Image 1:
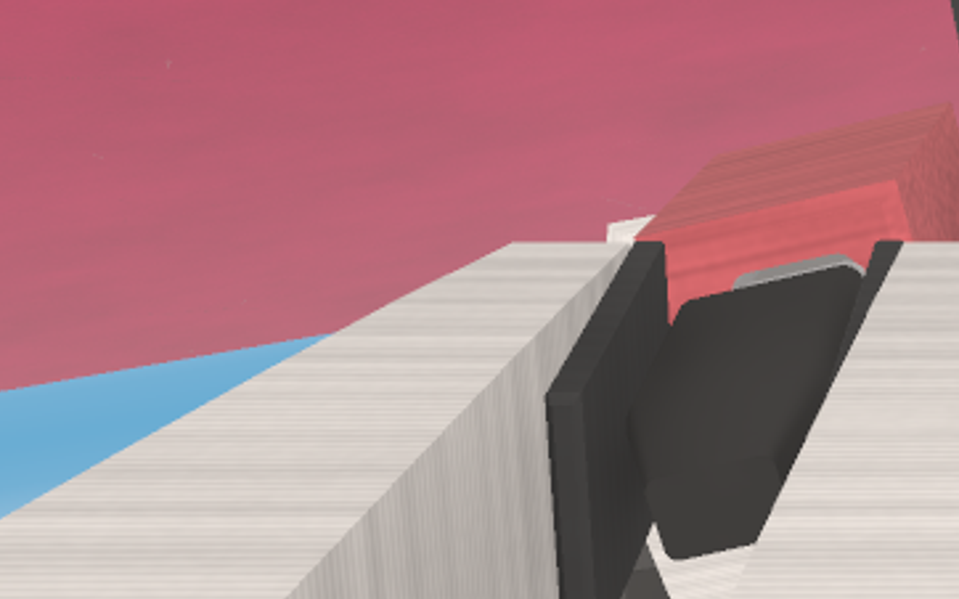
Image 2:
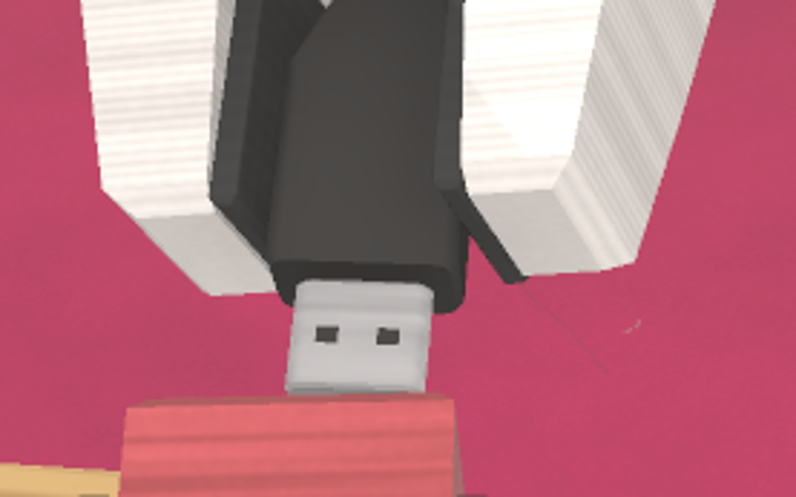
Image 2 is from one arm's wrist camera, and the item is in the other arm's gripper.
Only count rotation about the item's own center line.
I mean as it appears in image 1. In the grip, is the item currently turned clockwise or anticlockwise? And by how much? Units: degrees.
Anticlockwise, 14°
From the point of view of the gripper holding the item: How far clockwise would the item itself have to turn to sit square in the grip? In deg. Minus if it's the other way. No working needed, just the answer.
14
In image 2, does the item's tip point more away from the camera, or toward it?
Toward
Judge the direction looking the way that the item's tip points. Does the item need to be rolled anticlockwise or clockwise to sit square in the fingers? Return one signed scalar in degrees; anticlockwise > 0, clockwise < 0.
-14
